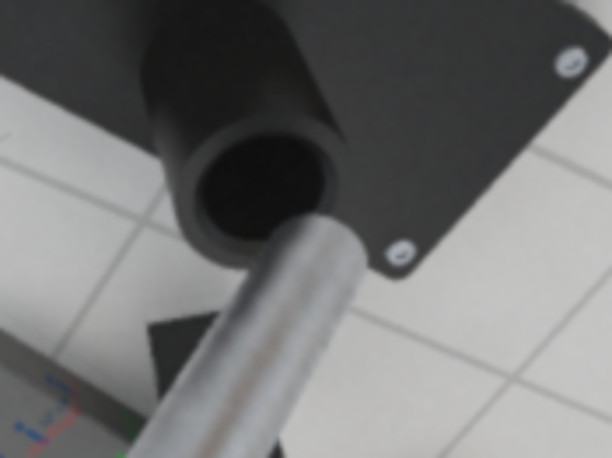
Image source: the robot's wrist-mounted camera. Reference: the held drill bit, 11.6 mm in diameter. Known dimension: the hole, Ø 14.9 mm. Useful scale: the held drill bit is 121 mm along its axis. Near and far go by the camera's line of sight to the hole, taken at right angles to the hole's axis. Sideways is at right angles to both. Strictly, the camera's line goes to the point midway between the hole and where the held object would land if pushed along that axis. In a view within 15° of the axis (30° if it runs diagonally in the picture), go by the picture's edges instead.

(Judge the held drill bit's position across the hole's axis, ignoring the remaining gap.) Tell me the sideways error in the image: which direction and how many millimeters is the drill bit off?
Right, 3 mm
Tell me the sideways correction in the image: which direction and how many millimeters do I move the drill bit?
Left, 3 mm
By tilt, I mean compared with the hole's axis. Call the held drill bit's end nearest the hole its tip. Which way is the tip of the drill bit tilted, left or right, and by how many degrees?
Right, 28 degrees
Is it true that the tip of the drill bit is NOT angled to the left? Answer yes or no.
yes
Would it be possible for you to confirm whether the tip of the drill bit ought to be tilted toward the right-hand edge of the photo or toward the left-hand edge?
It ought to be tilted toward the left-hand edge.
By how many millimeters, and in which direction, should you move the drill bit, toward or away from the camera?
2 mm toward the camera
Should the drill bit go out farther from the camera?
No
